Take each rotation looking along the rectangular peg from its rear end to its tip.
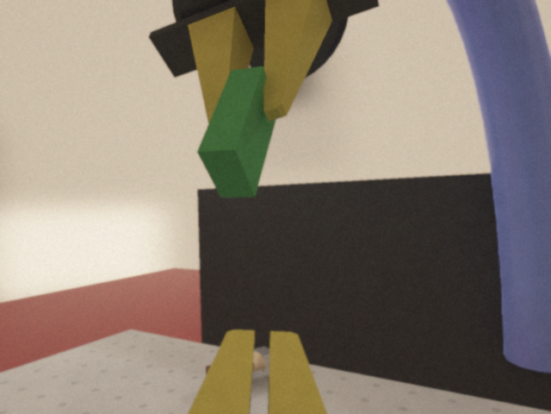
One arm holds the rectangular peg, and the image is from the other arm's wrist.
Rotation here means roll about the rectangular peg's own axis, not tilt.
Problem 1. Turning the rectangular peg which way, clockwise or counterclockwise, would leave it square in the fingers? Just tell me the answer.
Clockwise
